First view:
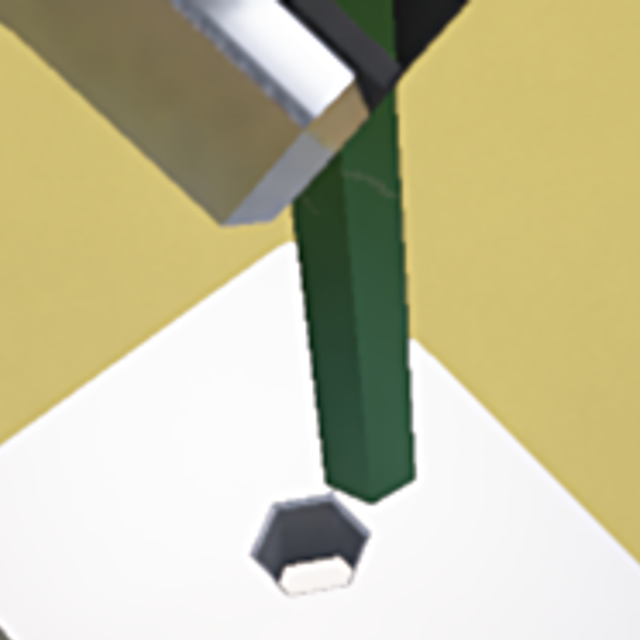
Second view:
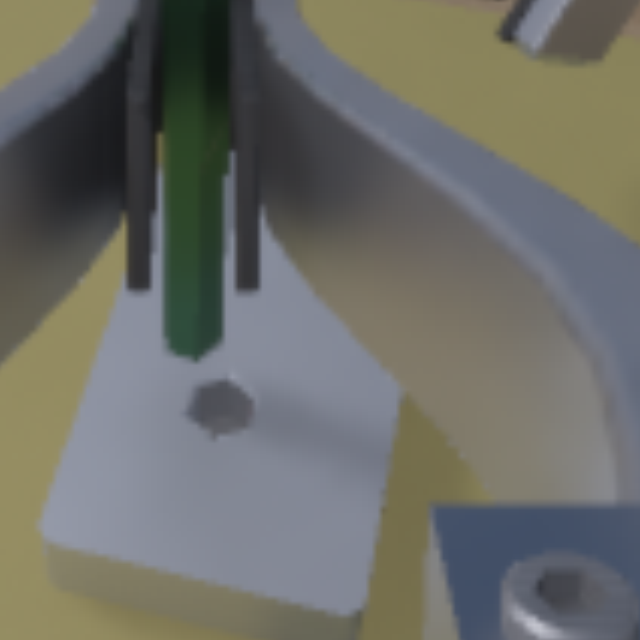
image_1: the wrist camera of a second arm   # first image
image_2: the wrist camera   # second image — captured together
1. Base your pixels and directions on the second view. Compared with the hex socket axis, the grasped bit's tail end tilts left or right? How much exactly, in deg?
0°
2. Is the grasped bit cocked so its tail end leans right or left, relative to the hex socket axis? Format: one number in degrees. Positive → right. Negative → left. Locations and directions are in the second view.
0
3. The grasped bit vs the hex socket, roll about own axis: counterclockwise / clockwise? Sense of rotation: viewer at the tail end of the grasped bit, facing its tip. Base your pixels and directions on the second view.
Counterclockwise
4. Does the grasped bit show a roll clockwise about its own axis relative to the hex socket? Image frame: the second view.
No
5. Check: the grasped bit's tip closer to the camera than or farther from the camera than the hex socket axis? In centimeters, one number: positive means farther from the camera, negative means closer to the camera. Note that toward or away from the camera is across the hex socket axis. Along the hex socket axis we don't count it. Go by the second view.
0.35
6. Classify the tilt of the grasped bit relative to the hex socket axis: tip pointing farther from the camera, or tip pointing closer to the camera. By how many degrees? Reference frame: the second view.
Closer, 2°
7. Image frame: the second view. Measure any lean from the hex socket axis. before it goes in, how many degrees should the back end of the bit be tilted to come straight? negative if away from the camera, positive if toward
+2°
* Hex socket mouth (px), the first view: (310, 543)
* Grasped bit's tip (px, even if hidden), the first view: (369, 462)
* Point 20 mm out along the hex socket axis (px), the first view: (285, 400)
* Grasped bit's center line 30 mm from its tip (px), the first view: (349, 224)
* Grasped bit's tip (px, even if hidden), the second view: (191, 336)
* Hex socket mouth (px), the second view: (221, 405)
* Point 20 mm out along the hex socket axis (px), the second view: (223, 314)
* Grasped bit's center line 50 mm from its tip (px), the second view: (196, 51)
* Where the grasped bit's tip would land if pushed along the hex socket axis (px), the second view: (191, 379)
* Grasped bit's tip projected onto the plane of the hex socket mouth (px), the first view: (378, 530)
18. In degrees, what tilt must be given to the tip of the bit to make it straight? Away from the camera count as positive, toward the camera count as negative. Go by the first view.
-2°
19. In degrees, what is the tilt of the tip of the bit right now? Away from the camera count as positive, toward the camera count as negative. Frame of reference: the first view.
+2°
